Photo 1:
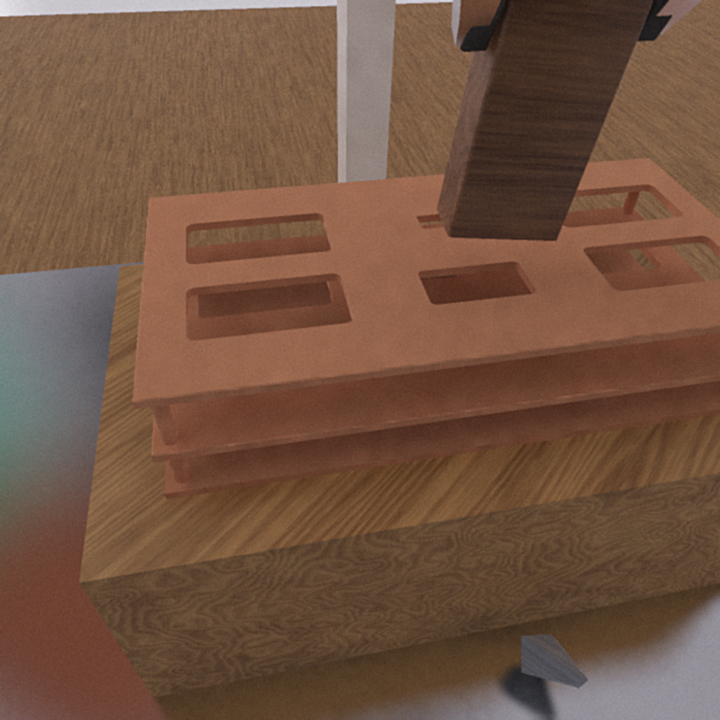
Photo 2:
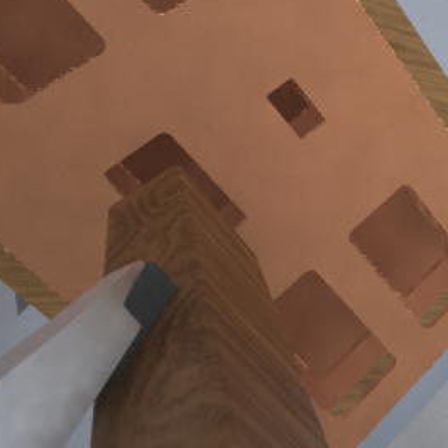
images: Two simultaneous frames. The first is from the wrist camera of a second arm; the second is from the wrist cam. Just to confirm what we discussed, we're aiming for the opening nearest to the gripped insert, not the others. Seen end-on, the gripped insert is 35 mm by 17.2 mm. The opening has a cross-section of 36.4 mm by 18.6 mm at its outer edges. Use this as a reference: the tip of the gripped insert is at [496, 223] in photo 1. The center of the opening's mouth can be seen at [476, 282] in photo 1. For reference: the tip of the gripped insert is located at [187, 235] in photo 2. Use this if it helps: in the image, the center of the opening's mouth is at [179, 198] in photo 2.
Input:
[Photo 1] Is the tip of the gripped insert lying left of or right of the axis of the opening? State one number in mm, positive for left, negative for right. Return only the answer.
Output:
-3

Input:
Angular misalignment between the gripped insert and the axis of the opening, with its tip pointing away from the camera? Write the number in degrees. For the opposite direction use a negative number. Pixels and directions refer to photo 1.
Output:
-1.8

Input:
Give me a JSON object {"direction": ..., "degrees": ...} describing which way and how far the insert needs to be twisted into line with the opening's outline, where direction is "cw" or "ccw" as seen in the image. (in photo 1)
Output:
{"direction": "ccw", "degrees": 3.7}

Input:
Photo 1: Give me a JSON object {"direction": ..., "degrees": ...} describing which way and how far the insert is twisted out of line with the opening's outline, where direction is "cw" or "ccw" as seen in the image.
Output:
{"direction": "cw", "degrees": 3.7}

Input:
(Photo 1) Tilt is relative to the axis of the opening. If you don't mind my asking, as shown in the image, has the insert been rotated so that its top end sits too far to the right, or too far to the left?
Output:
Its top end sits 5.6° too far to the right.

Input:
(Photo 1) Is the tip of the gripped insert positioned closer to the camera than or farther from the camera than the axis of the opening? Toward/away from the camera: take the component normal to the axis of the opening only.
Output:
Farther

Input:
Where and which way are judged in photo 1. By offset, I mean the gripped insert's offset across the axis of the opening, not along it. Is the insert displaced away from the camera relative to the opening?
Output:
Yes

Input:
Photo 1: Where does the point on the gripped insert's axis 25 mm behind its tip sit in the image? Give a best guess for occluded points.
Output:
[520, 147]

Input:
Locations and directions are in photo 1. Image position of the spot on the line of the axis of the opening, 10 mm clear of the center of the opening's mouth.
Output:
[481, 257]

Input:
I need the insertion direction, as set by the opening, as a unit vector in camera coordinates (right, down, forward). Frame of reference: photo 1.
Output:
[-0.02, 0.72, 0.70]

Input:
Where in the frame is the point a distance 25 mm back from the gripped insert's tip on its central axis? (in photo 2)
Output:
[197, 288]

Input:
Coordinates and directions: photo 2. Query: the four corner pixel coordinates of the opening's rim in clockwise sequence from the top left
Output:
[99, 175], [165, 129], [249, 219], [192, 266]

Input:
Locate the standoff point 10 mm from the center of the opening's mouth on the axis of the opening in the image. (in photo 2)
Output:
[179, 210]

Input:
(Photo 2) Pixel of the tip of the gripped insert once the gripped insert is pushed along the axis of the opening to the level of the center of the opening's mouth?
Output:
[185, 206]

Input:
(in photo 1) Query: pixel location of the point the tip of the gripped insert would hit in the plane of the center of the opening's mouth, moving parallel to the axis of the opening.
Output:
[484, 281]

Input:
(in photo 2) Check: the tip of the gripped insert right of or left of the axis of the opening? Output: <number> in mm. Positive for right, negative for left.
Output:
1

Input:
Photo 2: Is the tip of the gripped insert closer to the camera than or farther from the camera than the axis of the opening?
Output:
Farther

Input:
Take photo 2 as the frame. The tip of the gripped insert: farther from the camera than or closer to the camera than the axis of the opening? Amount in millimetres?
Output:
2 mm farther
